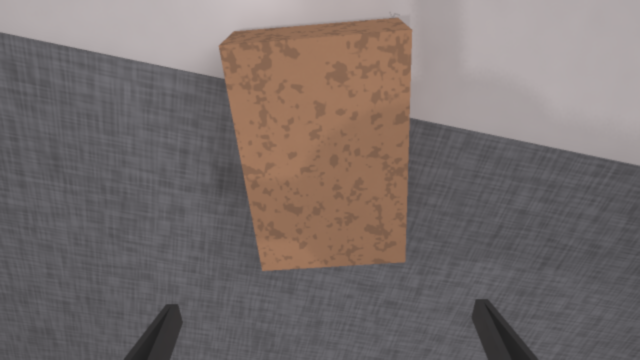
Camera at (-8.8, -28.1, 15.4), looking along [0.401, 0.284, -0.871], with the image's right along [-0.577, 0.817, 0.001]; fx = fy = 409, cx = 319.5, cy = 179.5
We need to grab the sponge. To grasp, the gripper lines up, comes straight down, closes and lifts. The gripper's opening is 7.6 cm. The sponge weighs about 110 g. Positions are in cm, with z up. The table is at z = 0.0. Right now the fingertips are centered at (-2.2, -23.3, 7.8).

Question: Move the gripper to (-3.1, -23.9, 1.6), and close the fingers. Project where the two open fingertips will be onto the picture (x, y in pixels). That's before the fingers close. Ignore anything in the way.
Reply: (223, 168) and (424, 164)

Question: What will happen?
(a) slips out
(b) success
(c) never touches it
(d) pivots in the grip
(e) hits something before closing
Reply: b
